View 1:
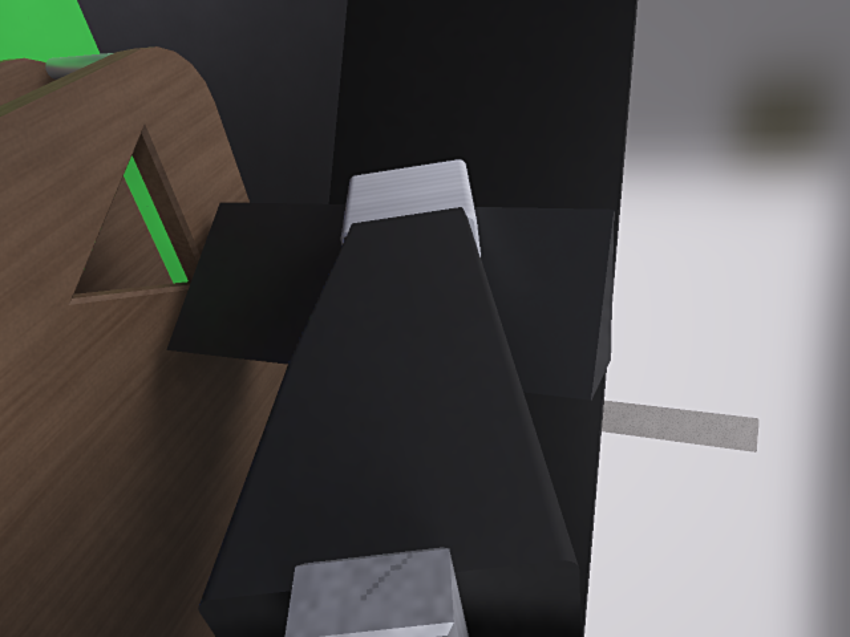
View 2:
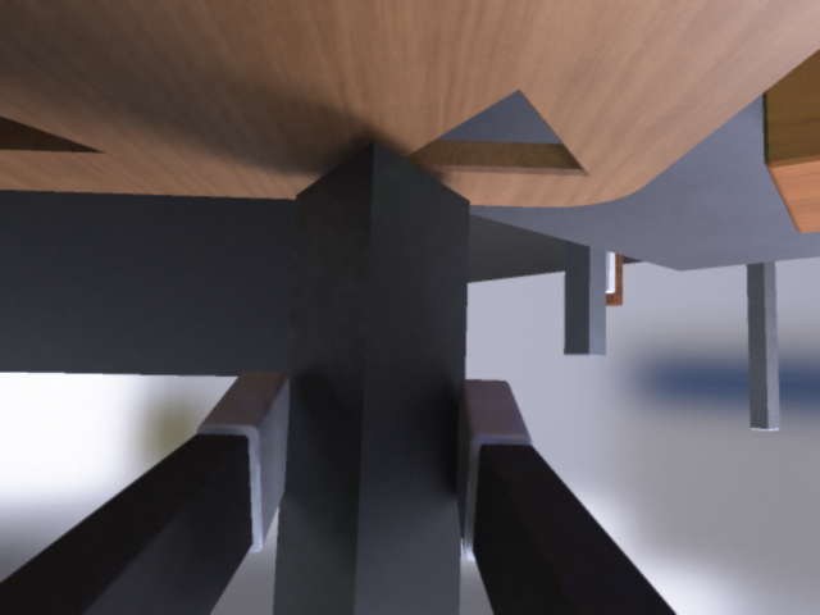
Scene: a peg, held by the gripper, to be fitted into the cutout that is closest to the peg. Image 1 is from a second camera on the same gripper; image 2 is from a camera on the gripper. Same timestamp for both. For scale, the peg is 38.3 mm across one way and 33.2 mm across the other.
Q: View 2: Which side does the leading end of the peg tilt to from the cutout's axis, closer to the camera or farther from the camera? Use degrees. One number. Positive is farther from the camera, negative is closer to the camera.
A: 0

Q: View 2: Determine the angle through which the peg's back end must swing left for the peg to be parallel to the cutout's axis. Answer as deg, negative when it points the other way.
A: 0

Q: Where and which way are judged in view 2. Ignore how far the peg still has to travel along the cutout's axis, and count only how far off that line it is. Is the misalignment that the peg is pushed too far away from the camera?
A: Yes

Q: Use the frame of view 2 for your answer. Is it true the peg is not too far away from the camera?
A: No

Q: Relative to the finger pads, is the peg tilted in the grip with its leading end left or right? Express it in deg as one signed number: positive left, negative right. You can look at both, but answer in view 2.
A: 0

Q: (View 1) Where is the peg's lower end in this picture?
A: [221, 293]

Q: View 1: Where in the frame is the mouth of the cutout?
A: [148, 238]

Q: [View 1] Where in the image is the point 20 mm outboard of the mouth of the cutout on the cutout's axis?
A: [225, 242]

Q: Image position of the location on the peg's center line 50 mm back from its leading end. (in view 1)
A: [409, 307]

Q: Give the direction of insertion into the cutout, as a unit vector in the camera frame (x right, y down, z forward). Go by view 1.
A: [-0.93, -0.08, 0.35]

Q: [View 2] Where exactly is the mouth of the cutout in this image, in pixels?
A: [495, 151]

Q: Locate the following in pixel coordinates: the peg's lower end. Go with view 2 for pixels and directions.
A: [380, 182]

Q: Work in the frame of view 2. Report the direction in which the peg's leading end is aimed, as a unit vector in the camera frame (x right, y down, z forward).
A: [0.04, -0.99, 0.10]

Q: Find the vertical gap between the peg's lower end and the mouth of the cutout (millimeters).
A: 3.2 mm

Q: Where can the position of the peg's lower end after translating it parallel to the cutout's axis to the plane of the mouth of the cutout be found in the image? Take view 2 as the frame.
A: [381, 166]

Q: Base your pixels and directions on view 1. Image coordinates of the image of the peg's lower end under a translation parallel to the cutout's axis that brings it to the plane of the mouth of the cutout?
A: [210, 292]
